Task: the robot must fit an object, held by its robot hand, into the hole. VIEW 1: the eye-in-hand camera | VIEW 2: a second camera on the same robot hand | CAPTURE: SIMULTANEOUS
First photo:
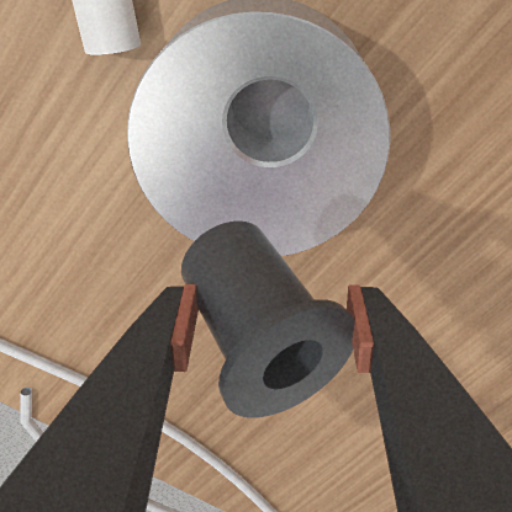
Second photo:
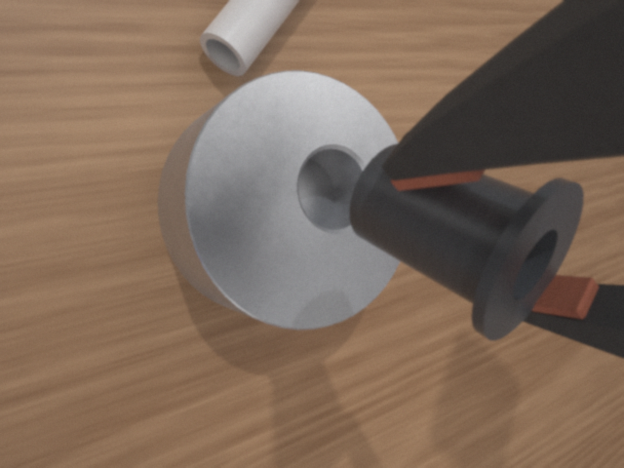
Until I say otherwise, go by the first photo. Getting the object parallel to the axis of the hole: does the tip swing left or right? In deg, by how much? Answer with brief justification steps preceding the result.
Tip at [225, 258]
30 mm back along its center line: [292, 362]
If it were straight, that would be at [210, 358]
The difference has a component of 82.2 px right
At about 5.78 px/mm, that's 82.2 / 5.78 = 14.2 mm
Its tail end leans asin(14.2 / 30) = 28° that way, so its tip points left
So: 28° right
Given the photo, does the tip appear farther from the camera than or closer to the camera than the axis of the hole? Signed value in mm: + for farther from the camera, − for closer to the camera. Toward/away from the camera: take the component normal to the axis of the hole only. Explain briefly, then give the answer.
The first photo: tip at [225, 258], hole at [270, 123]
The second photo: tip at [386, 193], hole at [336, 189]
Let g be the gap along the axis, d the offset away from the first photo's camera, and s the offset to the right in the first photo
s ≈ -8.0 mm
In the first photo it looks 29.3 mm out along the axis: 0.33 g + 0.94 d + 0.08 s = 29.3
In the second photo it looks 9.4 mm out along the axis: 0.55 g - 0.69 d + 0.47 s = 9.4
Solving: g = 44.4 mm, d = 16.3 mm
So: 16.3
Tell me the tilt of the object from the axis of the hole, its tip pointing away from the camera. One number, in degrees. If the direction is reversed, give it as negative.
-7
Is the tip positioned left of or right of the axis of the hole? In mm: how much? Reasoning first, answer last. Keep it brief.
Tip at [225, 258], hole at [270, 123]
Gap along the axis ≈ 44.4 mm
Pushed straight in, it lands at [237, 173]
Its miss has a component of 28.4 px left
Scale that way ≈ 3.53 px/mm
Offset = 28.4 / 3.53 = 8.0 mm
So: 8.0 mm left
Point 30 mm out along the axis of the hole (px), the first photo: [269, 167]
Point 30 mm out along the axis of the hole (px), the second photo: [404, 178]
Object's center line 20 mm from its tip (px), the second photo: [475, 236]
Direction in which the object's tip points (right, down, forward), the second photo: [-0.65, -0.42, 0.63]
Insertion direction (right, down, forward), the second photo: [-0.50, 0.00, 0.87]
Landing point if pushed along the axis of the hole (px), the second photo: [284, 205]
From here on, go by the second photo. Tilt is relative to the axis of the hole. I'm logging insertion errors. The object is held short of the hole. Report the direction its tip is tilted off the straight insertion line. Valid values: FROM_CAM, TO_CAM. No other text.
TO_CAM
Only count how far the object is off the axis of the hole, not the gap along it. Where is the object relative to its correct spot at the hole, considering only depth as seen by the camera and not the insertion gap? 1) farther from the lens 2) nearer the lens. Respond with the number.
2
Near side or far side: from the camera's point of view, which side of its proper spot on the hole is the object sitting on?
Near side
